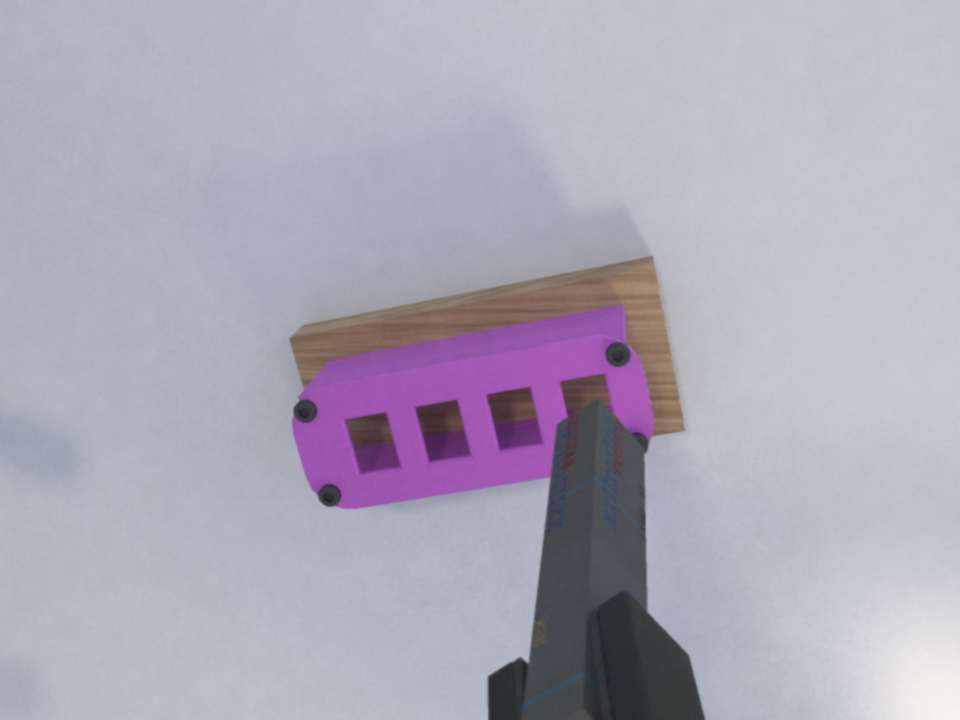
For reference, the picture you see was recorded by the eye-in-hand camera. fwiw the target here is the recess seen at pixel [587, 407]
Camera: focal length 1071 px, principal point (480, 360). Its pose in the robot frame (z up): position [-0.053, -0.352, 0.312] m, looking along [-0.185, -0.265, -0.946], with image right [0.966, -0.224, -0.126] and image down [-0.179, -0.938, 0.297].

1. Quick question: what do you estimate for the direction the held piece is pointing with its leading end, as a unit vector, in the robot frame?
[0.04, 0.18, -0.98]
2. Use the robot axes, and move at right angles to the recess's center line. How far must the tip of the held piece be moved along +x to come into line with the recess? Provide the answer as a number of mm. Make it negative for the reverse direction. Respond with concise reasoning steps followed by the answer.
Move right ≈ -3.4 mm, along [0.97, -0.26, 0.00]
Move to the far side ≈ 13.8 mm, along [-0.26, -0.97, 0.00]
x: -3.4 × 0.97 + 13.8 × -0.26 = -6.9 mm
Answer: -6.9
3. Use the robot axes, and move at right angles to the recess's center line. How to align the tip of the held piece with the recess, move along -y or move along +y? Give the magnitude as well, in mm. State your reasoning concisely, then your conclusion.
Move right ≈ -3.4 mm, along [0.97, -0.26, 0.00]
Move to the far side ≈ 13.8 mm, along [-0.26, -0.97, 0.00]
y: -3.4 × -0.26 + 13.8 × -0.97 = -12.5 mm
Answer: -y, 12.5 mm
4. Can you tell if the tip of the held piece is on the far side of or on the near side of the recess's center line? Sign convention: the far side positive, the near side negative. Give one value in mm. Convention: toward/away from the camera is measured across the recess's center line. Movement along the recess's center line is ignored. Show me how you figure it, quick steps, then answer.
Leading end at (600, 436), recess at (587, 407)
Gap along the axis ≈ 54.9 mm
Pushed straight in, it lands at (604, 357)
Its miss has a component of 51.0 px to the near side
Scale that way ≈ 3.71 px/mm
Offset = 51.0 / 3.71 = 13.7 mm
Answer: -13.7
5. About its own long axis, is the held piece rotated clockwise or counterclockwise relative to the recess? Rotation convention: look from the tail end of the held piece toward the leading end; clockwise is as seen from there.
counterclockwise
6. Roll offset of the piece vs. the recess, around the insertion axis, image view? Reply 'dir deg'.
ccw 26
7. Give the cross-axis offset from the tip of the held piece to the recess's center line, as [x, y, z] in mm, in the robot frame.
[-6.8, -12.4, 0.0]
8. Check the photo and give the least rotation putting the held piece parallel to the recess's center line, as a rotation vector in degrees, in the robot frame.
[-10, 2, 0]
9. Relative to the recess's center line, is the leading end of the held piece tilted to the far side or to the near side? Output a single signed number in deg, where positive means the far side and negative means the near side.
-10
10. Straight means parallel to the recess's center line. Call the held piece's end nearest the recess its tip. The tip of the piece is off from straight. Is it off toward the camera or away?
toward
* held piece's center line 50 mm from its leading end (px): (592, 596)
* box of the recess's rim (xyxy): [558, 373, 616, 440]
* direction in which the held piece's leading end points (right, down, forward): [0.12, -0.46, 0.88]
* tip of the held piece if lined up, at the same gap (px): (579, 496)
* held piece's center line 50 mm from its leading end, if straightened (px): (594, 549)
